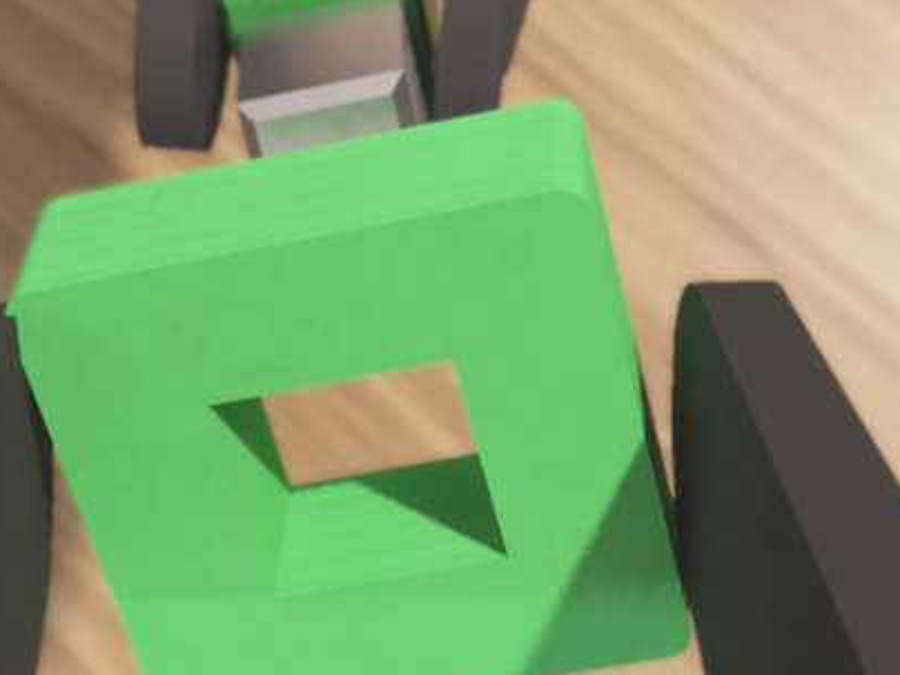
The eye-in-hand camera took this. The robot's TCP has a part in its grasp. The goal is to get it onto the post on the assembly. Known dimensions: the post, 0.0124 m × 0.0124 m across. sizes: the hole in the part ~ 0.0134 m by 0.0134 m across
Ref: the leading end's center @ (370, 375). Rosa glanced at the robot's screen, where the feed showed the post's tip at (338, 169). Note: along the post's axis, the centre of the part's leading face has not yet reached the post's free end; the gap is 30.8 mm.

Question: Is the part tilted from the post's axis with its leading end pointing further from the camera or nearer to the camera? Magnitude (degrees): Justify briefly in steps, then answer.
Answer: Leading end at (370, 375)
10 mm back along its center line: (361, 481)
If it were straight, that would be at (373, 474)
The difference has a component of 7.0 px further from the camera
At about 15.45 px/mm, that's 7.0 / 15.45 = 0.5 mm
Its tail end leans asin(0.5 / 10) = 3° that way, so its leading end points nearer to the camera
=> 3° nearer
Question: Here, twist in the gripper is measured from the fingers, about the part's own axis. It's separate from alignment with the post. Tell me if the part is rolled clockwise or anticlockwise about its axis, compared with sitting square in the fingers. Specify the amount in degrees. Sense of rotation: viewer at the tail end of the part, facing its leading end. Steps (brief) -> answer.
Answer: Across its leading end, its midline runs from (117, 422) to (633, 327)
Square in the fingers, that would run from (106, 372) to (637, 378)
So it's rolled about 13° anticlockwise
=> 13° anticlockwise
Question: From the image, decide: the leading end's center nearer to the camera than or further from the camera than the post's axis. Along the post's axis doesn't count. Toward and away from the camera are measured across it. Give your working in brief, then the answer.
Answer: Leading end at (370, 375), post at (338, 169)
Gap along the axis ≈ 30.8 mm
Pushed straight on, it lands at (363, 144)
Its miss has a component of 24.6 px nearer to the camera
Scale that way ≈ 12.5 px/mm
Offset = 24.6 / 12.5 = 2.0 mm
=> Nearer
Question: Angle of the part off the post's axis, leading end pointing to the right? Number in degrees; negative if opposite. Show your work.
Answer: Leading end at (370, 375)
10 mm back along its center line: (361, 481)
If it were straight, that would be at (373, 474)
The difference has a component of 12.9 px to the left
At about 18.48 px/mm, that's 12.9 / 18.48 = 0.7 mm
Its tail end leans asin(0.7 / 10) = 4° that way, so its leading end points to the right
=> 4
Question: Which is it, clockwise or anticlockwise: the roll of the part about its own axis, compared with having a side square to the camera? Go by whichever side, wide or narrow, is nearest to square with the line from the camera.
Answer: Anticlockwise
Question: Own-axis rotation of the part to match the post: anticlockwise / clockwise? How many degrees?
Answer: 2° clockwise
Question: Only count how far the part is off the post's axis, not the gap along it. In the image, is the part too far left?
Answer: No
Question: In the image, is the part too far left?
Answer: No
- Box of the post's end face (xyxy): [253, 93, 420, 243]
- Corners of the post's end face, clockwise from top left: (253, 122), (391, 93), (420, 216), (285, 243)
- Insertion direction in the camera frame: [-0.04, -0.41, 0.91]
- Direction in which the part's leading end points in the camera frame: [0.03, -0.45, 0.89]
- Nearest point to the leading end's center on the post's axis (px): (339, 404)
